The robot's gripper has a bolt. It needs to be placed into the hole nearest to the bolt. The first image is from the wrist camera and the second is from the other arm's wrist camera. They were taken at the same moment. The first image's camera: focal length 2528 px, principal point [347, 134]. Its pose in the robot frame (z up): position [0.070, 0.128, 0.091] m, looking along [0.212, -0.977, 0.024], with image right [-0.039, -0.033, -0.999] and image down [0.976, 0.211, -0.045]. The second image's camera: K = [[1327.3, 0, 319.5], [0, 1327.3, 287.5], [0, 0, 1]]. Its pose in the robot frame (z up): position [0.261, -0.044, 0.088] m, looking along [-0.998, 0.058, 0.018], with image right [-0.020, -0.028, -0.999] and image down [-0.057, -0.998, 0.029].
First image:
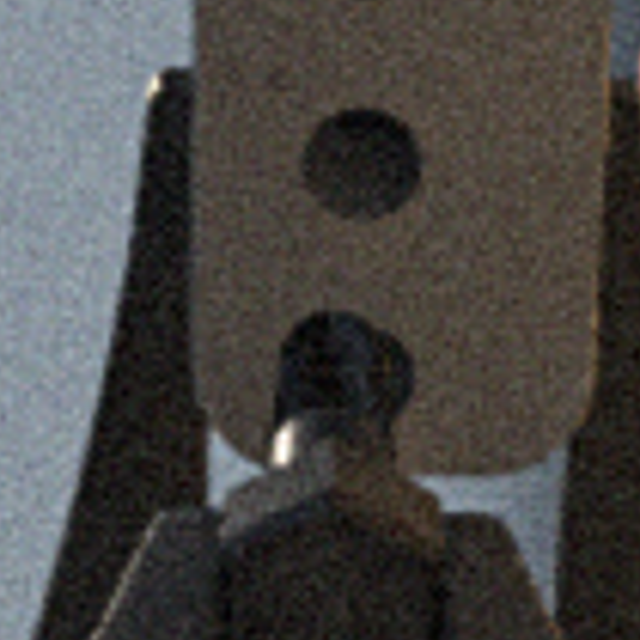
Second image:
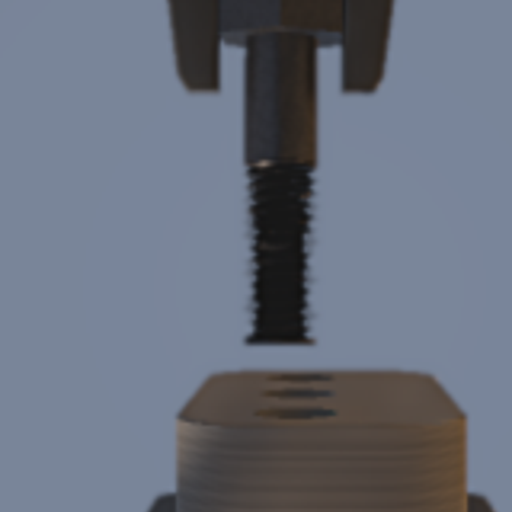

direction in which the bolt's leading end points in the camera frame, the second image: [-0.01, 1.00, 0.00]

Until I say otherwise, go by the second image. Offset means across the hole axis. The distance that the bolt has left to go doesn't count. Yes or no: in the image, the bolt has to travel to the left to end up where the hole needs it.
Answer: No

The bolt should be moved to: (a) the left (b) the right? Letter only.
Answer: b
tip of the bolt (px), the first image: [334, 360]
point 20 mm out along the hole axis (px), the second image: [295, 214]
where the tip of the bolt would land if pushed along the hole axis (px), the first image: [335, 325]
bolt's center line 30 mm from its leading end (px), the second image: [281, 55]
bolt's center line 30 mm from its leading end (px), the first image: [331, 538]
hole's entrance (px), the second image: [295, 412]
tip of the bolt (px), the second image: [279, 344]
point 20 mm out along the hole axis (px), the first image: [357, 500]
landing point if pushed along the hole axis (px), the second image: [279, 407]

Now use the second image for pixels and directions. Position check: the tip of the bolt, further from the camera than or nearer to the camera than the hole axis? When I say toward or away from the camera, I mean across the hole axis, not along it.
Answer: further

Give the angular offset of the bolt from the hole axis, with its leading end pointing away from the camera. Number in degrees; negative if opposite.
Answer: -2

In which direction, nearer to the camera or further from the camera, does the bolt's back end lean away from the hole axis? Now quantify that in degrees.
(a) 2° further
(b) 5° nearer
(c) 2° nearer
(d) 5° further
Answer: a
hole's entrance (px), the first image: [357, 379]

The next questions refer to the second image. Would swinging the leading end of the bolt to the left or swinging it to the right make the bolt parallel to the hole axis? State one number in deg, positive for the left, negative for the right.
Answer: 0

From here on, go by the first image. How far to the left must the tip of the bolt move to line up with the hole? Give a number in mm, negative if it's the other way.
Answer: -1.7

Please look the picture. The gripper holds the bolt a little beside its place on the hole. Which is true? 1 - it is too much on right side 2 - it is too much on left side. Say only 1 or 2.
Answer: 2
